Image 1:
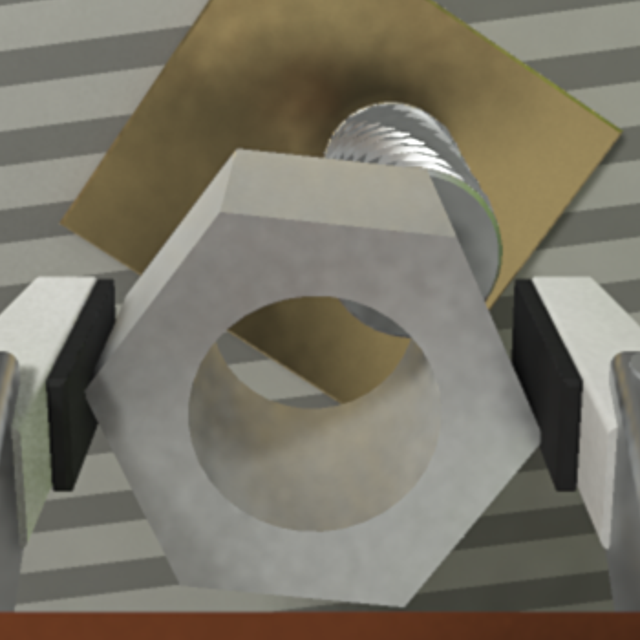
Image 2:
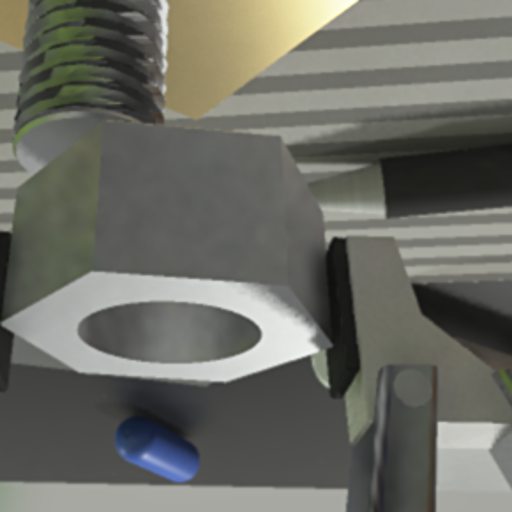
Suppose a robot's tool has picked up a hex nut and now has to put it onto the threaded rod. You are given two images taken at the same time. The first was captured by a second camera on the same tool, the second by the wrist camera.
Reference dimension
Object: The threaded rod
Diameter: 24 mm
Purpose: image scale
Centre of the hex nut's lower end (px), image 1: x=313, y=313
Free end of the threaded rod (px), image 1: x=414, y=256
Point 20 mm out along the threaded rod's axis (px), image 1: x=435, y=333
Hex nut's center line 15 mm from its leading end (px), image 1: x=314, y=384
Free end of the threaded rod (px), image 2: x=87, y=157
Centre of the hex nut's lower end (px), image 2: x=172, y=198
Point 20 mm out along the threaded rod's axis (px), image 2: x=79, y=278
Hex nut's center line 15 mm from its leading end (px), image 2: x=170, y=296
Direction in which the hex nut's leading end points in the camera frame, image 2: [0.03, -0.86, 0.51]
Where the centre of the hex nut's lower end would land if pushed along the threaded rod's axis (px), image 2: x=173, y=146
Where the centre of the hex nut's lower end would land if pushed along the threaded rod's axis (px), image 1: x=313, y=281
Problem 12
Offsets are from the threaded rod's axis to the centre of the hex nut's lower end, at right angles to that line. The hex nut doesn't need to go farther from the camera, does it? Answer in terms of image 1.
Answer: No, it doesn't.
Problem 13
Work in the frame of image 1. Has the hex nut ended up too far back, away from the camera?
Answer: Yes
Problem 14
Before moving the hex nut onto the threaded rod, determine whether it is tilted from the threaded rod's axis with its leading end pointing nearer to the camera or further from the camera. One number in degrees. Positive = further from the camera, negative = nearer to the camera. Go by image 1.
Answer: 0
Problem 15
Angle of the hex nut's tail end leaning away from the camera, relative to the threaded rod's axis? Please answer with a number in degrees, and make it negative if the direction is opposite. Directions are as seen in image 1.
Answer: 0
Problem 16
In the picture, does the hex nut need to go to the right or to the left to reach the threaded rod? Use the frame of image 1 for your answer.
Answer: It needs to go to the right.
